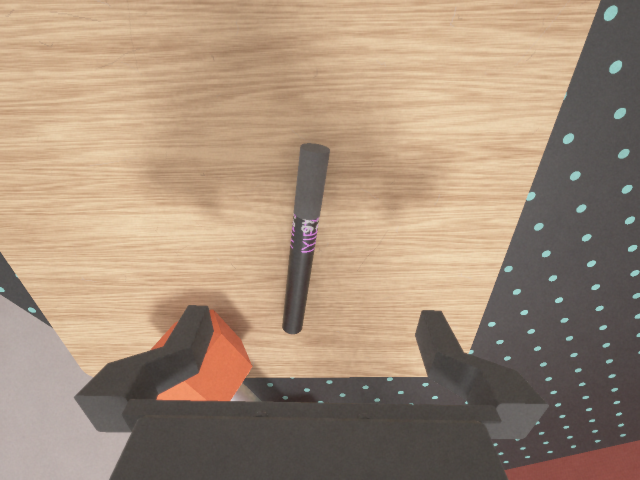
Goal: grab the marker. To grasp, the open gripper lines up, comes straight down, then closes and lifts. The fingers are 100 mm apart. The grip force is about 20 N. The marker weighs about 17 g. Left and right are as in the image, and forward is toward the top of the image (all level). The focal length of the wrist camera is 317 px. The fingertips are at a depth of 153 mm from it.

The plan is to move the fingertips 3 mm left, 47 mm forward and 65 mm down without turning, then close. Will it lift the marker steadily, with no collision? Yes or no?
Yes

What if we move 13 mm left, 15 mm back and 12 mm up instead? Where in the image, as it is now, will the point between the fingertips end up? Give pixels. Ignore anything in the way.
(288, 362)

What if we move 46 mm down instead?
(316, 264)

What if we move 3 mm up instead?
(314, 325)

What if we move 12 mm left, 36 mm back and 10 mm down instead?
(294, 351)

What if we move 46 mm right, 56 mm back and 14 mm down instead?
(390, 367)

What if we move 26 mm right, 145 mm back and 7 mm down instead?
(351, 449)

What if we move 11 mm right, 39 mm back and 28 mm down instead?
(333, 331)
